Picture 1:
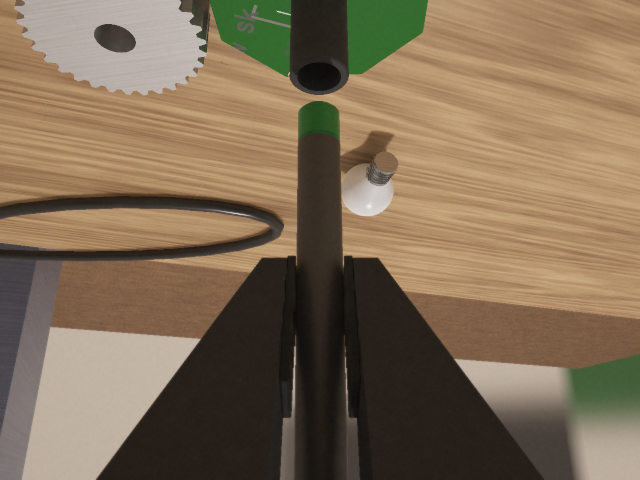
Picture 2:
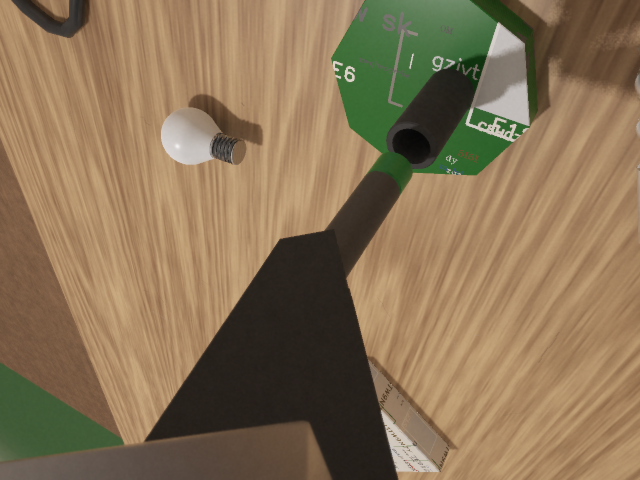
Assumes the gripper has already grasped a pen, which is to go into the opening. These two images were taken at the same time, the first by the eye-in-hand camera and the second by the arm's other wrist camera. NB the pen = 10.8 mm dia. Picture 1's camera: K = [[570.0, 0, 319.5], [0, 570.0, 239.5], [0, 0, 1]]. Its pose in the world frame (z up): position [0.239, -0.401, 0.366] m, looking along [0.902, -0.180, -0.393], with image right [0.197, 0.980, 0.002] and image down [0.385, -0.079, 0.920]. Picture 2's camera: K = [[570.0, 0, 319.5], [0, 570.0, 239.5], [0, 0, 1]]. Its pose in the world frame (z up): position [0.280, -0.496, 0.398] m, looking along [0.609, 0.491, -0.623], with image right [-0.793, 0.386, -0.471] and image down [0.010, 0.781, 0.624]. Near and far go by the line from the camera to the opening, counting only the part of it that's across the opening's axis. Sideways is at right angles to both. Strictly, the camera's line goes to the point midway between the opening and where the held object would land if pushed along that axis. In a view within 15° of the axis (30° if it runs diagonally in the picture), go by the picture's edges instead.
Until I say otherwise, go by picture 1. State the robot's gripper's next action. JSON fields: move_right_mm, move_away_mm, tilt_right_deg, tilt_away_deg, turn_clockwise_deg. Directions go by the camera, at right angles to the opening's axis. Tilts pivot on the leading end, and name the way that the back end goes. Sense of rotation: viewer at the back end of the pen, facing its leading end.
{"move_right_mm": 0.1, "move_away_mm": -0.3, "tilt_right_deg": 0, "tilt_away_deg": 0, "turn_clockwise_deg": 0}
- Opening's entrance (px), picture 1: [319, 77]
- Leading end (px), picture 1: [318, 111]
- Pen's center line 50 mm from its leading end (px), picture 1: [319, 294]
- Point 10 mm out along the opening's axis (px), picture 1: [319, 108]
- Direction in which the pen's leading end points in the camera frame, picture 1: [-0.01, -0.92, 0.40]
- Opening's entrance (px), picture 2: [411, 146]
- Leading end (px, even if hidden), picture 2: [395, 166]
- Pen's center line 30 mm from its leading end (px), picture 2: [349, 233]
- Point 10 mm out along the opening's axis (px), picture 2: [397, 165]
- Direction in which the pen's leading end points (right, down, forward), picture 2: [0.46, -0.63, 0.62]
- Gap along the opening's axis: 11 mm
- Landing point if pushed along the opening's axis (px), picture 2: [410, 146]
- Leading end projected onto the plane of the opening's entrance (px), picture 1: [318, 77]
